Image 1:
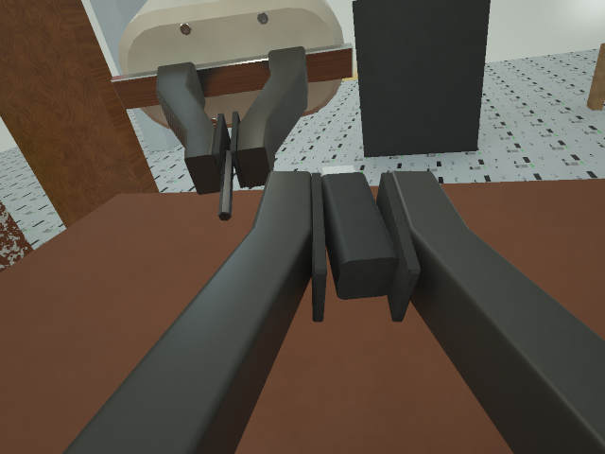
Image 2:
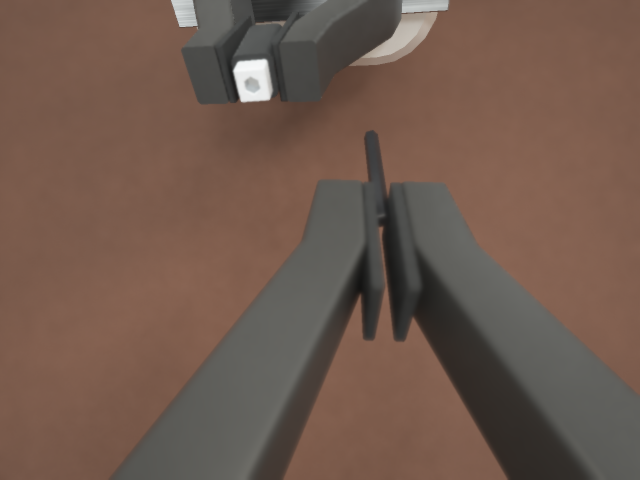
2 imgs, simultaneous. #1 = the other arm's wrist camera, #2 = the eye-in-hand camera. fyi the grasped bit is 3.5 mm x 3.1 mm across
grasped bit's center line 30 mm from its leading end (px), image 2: (381, 216)
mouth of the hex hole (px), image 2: (252, 86)
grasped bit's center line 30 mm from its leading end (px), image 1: (228, 156)
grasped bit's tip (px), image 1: (224, 216)

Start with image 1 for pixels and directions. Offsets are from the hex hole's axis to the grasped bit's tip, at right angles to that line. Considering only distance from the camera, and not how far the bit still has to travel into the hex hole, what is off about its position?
It is too far from the camera

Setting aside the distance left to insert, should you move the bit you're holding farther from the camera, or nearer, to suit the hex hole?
Nearer
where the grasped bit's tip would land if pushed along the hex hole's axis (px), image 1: (223, 228)

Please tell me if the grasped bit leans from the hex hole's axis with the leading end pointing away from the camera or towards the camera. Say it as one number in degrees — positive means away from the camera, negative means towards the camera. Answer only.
-1
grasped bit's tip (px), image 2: (370, 135)

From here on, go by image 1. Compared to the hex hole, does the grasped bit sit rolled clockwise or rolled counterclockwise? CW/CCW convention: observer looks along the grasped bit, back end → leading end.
clockwise
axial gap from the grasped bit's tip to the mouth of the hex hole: 4.4 mm
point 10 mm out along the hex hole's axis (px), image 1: (329, 156)
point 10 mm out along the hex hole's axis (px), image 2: (244, 104)
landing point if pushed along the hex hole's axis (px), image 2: (369, 127)
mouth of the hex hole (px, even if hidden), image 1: (336, 179)

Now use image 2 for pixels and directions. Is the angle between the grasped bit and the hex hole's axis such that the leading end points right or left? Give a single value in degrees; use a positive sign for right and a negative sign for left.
0

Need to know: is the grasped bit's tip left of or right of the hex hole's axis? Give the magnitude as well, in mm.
right, 30.3 mm

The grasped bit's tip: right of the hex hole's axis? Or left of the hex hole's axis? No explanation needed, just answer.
right
